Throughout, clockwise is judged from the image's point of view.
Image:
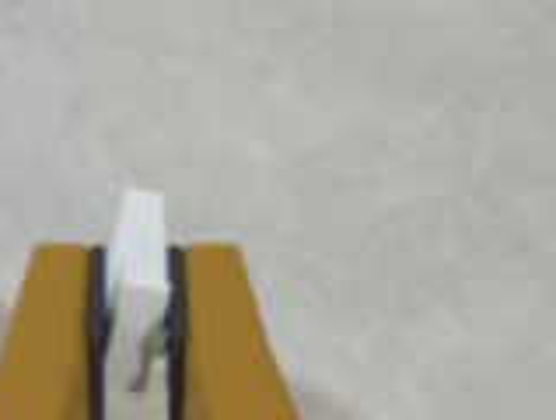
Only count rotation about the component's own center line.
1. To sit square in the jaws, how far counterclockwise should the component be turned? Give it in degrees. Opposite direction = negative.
12
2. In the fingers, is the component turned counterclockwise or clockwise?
Clockwise
